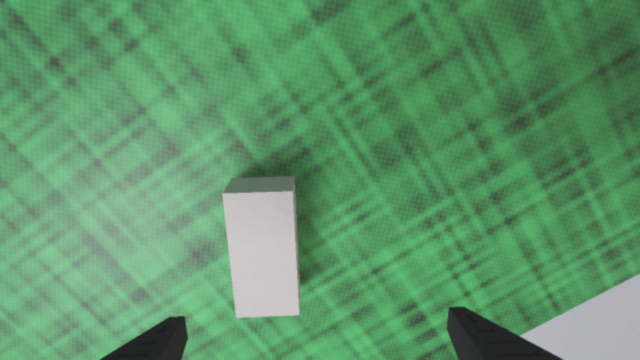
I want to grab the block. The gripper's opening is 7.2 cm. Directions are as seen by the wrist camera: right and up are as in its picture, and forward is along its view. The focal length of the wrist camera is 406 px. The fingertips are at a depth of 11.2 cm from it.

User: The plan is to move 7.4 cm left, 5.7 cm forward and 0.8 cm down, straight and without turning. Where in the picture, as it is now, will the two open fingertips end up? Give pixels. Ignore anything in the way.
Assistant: [53, 296] and [227, 290]

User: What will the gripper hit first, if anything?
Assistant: The block

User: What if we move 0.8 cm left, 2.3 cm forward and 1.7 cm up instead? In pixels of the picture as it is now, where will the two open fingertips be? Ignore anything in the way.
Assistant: [185, 250] and [402, 243]
